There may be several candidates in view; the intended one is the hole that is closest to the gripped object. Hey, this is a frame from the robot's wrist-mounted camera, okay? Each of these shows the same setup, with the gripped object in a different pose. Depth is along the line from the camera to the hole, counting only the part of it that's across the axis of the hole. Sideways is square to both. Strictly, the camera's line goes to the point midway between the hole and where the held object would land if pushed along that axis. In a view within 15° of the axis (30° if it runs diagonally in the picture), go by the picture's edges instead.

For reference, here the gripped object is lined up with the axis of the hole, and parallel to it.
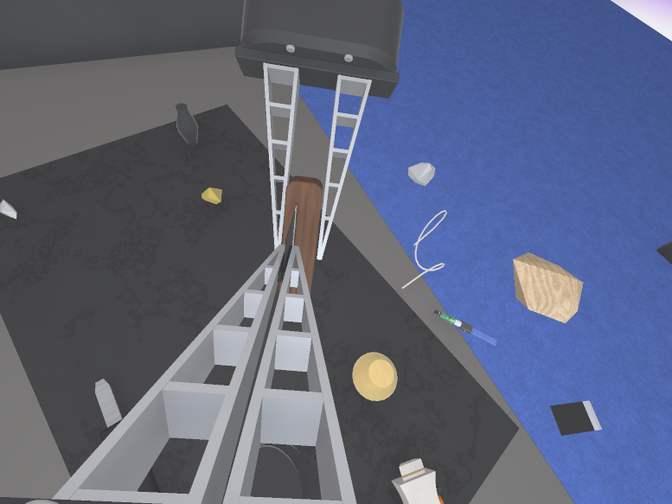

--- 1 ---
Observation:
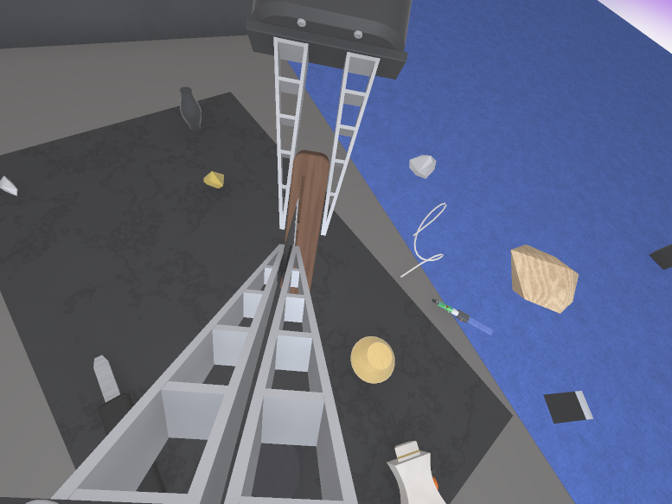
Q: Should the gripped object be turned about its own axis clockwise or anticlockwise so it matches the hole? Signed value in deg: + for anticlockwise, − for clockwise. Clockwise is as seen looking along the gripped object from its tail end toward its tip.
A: -2
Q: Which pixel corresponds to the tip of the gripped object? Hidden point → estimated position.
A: (296, 221)
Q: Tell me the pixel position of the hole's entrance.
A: (300, 200)

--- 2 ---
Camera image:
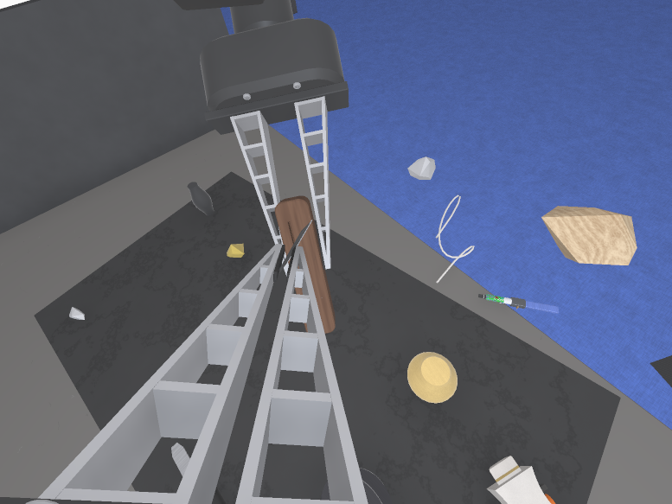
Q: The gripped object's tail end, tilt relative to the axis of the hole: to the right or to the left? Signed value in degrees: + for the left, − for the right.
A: 4
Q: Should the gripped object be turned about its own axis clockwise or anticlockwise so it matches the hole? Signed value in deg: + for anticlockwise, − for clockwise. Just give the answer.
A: 42
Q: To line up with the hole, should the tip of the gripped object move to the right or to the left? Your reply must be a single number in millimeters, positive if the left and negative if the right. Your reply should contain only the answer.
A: 3
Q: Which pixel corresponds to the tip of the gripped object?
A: (300, 240)
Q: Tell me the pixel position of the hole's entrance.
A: (294, 244)
